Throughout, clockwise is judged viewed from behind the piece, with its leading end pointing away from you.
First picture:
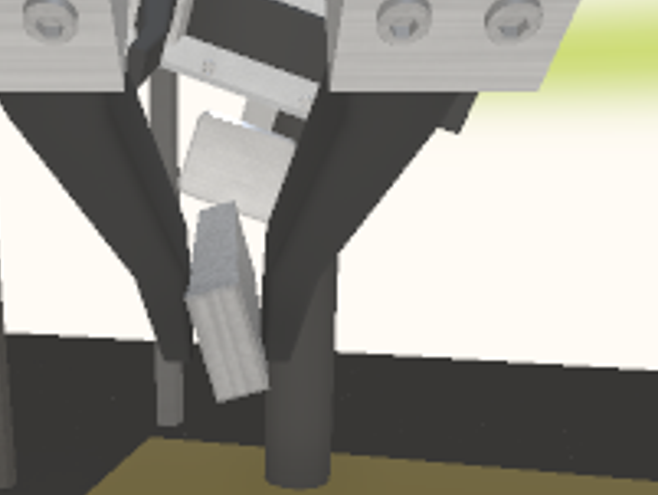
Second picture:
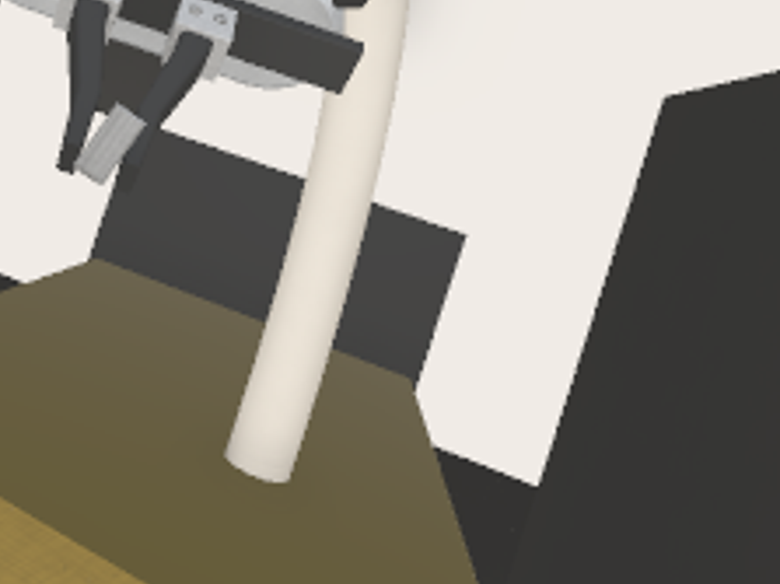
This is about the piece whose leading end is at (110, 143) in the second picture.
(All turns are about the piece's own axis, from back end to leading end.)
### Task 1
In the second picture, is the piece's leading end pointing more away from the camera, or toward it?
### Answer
toward
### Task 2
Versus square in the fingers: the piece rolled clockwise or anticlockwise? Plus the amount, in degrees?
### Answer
16° anticlockwise
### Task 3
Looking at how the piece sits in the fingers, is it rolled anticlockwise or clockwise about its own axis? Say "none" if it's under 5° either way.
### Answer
anticlockwise
